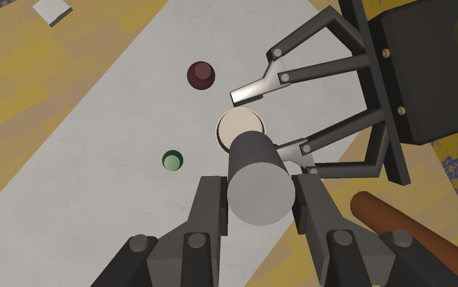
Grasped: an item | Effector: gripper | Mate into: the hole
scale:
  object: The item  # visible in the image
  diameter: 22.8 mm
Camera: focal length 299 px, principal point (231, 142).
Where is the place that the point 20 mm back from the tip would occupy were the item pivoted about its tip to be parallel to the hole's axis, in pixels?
(254, 160)

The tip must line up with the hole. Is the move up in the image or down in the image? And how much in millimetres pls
8.1 mm up

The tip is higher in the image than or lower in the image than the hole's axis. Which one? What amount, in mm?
8.1 mm lower

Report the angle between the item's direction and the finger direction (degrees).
15

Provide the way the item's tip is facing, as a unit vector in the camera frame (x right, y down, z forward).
[0.01, -0.24, 0.97]

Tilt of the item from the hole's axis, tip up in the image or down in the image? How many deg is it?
8° up

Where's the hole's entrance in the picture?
(240, 132)

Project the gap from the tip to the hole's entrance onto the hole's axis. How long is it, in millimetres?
Can't tell exactly when looking along the axis: roughly 19 to 37 mm. A side view would help.

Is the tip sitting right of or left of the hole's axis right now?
right

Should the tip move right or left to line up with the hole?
left

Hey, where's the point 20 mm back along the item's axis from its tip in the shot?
(254, 166)

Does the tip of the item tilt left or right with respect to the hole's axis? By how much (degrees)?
1° left

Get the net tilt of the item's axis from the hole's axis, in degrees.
8
